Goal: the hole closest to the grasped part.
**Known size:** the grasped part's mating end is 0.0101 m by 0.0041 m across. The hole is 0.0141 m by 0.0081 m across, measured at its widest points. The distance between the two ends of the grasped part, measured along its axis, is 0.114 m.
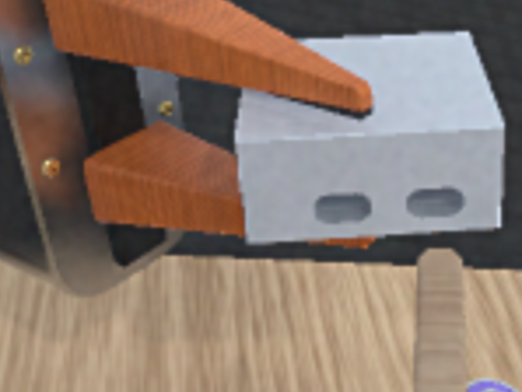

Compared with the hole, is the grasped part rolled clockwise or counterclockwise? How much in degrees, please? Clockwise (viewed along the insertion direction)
0.0°
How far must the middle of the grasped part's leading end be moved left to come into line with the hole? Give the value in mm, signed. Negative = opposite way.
-1.2
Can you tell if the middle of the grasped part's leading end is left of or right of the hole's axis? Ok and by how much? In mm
1.2 mm left
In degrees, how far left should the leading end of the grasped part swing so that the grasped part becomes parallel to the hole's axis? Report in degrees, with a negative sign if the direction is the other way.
+6.5
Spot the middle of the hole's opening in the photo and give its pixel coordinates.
(435, 202)
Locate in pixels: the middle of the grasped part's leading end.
(440, 252)
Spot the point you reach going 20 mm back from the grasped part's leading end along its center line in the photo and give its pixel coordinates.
(440, 309)
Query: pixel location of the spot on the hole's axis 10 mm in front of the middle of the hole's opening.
(439, 225)
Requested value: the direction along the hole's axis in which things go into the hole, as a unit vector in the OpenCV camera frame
[-0.10, -0.51, 0.85]
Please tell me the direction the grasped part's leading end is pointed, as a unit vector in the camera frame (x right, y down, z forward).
[0.01, -0.52, 0.85]
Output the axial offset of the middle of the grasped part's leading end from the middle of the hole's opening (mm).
18.8
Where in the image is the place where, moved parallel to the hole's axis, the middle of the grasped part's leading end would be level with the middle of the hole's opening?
(431, 207)
